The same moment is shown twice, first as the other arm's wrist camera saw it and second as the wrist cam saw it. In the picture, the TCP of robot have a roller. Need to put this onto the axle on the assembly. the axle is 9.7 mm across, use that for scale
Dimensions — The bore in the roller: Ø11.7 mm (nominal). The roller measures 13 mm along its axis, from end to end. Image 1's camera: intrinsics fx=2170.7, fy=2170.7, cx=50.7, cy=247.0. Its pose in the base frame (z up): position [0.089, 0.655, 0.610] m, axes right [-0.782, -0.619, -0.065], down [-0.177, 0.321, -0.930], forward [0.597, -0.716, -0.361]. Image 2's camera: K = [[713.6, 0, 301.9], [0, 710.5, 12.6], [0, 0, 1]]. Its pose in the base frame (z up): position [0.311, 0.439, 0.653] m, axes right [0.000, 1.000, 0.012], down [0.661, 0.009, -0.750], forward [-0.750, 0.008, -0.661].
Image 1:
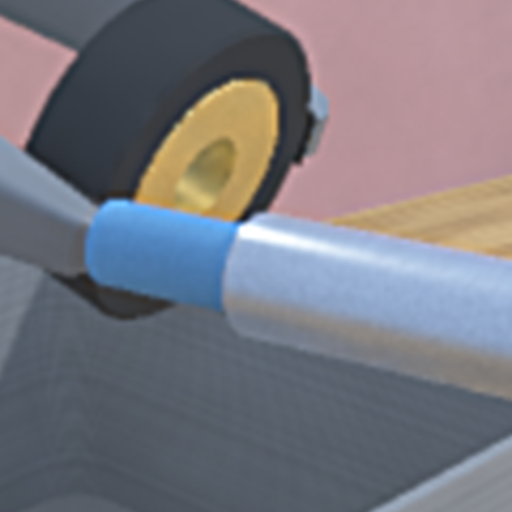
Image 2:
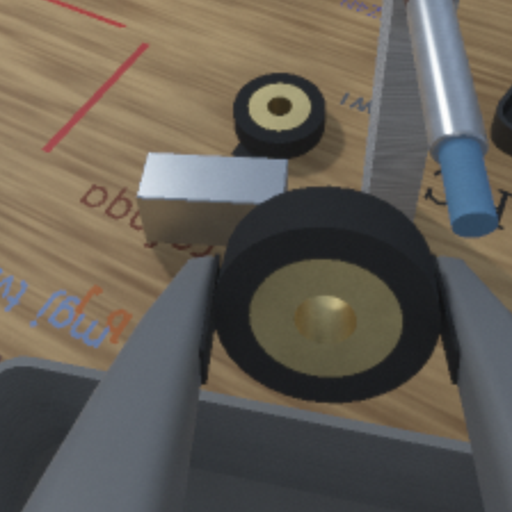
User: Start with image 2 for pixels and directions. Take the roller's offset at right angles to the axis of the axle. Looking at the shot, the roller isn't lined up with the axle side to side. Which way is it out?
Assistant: Left

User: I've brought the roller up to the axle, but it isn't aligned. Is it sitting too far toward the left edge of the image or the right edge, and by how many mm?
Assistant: The left edge, 30.7 mm

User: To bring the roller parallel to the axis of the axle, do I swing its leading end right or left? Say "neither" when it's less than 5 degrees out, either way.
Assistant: neither

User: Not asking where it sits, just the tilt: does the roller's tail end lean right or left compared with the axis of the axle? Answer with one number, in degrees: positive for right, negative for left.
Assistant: -1.3

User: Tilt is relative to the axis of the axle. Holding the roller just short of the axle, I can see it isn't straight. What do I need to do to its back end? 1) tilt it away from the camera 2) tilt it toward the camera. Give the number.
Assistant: 1
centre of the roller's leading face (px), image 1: [205, 179]
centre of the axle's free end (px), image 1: [111, 242]
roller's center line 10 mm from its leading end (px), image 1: [147, 140]
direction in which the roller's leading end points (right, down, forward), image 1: [0.71, 0.50, -0.50]
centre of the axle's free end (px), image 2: [474, 225]
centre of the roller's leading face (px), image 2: [328, 271]
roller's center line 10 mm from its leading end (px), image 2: [326, 308]
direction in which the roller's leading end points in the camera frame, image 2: [0.08, -0.37, 0.93]
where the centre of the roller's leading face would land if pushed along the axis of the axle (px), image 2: [327, 233]
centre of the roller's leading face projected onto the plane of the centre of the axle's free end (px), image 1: [262, 190]
